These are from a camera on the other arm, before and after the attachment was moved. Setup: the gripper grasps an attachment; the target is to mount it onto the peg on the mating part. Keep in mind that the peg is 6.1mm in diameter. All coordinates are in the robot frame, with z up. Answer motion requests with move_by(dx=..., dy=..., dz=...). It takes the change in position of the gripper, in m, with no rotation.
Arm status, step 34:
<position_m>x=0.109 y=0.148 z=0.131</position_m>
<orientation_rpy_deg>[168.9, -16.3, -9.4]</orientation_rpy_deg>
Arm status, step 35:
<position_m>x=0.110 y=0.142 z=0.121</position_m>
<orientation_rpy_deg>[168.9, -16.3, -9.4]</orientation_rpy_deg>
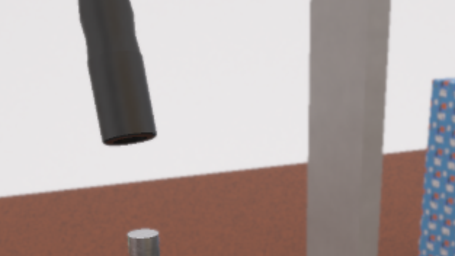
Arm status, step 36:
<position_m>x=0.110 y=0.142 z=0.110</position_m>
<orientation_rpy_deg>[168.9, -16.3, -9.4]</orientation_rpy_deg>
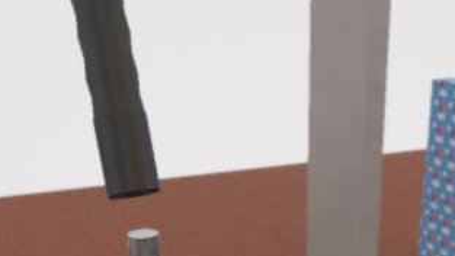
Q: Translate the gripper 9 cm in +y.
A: move_by(dx=0.000, dy=0.090, dz=0.000)
